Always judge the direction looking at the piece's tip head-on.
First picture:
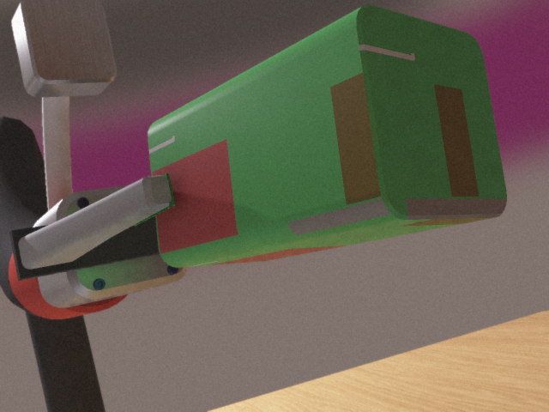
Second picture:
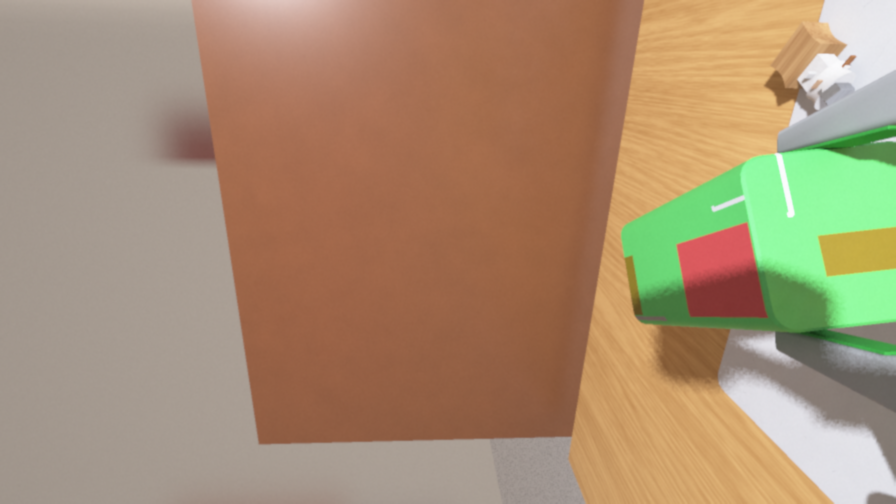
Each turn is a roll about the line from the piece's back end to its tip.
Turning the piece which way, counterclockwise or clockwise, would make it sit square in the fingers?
Counterclockwise

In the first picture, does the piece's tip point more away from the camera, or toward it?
Toward

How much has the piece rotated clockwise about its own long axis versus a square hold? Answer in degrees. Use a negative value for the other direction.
+6.3
